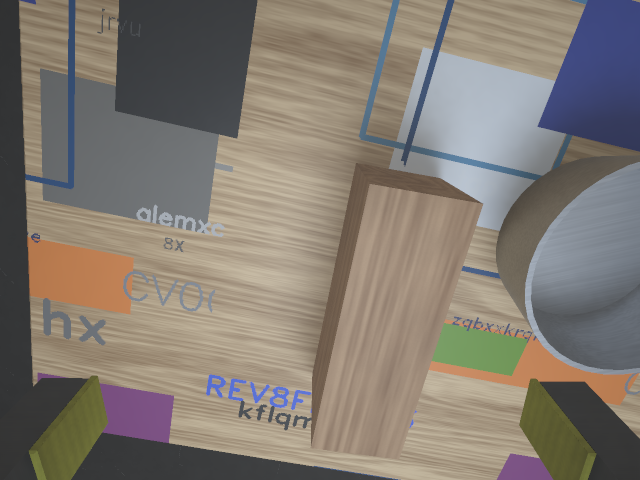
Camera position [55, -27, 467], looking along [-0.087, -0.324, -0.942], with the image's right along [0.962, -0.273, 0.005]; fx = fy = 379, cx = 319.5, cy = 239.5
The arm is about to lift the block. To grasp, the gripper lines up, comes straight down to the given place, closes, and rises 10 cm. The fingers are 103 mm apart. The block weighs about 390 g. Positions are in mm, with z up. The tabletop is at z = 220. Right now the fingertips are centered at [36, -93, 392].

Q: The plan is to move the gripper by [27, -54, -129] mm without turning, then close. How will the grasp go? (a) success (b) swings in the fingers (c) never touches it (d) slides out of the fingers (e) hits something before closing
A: a

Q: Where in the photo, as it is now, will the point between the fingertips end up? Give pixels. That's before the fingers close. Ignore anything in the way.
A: [383, 302]
